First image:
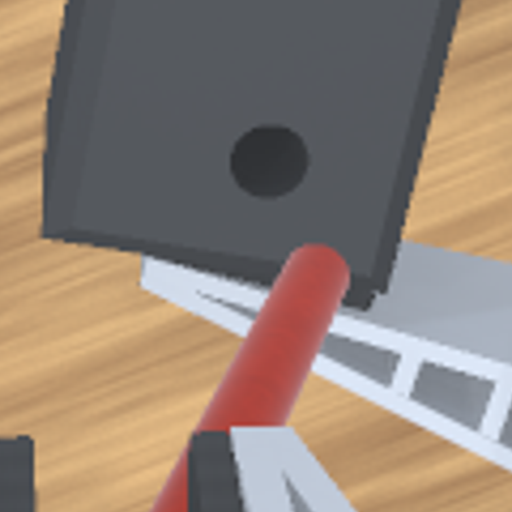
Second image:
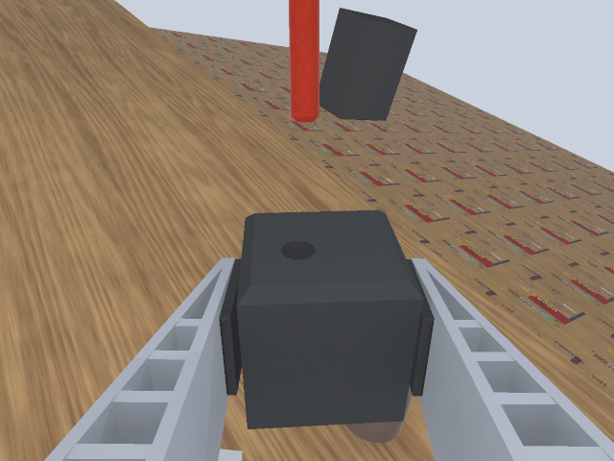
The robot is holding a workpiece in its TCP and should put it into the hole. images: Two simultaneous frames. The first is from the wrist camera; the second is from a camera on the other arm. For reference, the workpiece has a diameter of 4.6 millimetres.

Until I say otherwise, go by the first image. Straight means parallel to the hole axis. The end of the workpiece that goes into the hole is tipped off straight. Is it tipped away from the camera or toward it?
away
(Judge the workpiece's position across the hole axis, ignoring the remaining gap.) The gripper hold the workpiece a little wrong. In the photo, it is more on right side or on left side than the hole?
Right side
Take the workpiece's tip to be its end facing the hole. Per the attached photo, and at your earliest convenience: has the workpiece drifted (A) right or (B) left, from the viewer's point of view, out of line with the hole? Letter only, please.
A
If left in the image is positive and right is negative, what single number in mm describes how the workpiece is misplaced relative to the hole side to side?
-1.4 mm
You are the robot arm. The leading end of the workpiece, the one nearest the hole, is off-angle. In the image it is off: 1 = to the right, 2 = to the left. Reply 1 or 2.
1
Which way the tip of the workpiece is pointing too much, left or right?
It points too much to the right.
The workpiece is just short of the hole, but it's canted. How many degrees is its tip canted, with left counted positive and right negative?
-14.5°
